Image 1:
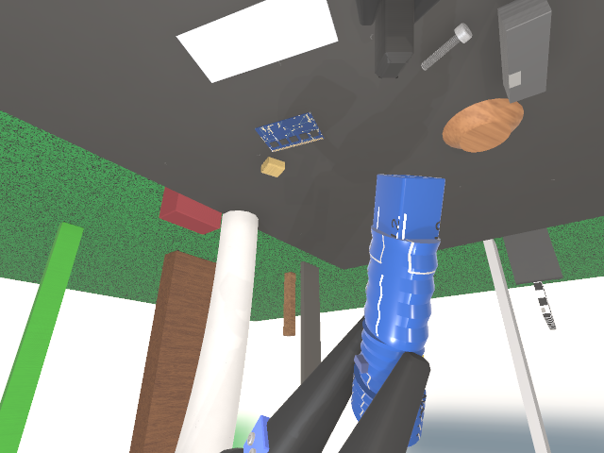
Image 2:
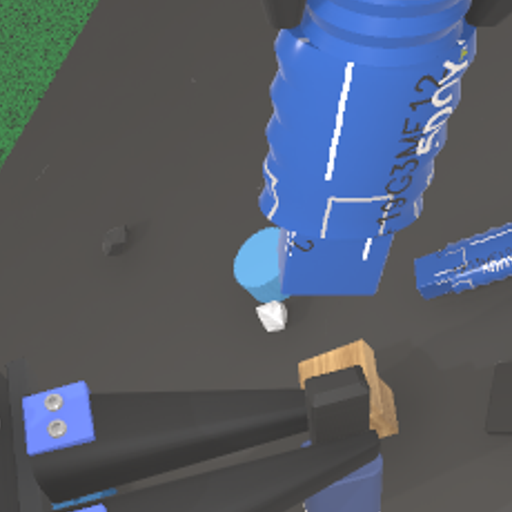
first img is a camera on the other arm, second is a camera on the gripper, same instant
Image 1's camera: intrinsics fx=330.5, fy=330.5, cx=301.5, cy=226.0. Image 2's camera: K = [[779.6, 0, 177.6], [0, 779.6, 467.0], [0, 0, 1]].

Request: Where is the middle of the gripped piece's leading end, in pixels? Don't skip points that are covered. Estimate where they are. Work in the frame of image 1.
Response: (408, 176)
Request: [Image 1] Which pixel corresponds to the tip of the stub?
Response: (393, 70)
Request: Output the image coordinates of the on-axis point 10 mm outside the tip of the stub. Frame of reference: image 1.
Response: (392, 105)
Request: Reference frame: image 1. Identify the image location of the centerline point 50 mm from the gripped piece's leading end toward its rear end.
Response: (392, 335)
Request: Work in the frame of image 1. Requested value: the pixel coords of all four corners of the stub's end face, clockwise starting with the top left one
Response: (387, 61), (409, 61), (397, 79), (378, 79)
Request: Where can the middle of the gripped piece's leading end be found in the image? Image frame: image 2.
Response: (325, 270)
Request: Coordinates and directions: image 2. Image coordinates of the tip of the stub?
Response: (336, 380)
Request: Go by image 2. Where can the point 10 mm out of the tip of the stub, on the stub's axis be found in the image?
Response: (335, 353)
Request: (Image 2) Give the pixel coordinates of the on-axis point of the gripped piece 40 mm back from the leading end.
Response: (368, 75)
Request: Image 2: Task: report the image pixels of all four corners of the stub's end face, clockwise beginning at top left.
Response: (308, 376), (357, 363), (365, 384), (315, 397)
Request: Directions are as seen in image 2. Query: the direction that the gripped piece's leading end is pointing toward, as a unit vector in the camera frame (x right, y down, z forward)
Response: [0.01, 0.48, 0.88]
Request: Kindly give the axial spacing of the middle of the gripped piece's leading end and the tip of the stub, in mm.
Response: 30.1 mm
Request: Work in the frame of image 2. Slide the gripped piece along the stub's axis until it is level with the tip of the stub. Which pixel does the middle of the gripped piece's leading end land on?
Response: (330, 364)
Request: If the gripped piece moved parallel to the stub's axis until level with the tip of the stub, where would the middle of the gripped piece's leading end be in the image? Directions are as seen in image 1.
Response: (409, 70)
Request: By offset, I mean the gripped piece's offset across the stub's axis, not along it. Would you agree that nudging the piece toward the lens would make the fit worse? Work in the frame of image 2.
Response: No
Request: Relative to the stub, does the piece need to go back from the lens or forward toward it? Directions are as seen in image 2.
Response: Forward toward the lens, 4.5 mm.
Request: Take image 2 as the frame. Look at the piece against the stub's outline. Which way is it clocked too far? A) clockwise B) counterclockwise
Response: A
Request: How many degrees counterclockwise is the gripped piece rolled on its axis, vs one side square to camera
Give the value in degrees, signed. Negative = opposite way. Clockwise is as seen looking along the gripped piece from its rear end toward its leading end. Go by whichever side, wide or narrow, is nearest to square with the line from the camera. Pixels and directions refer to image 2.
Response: 14
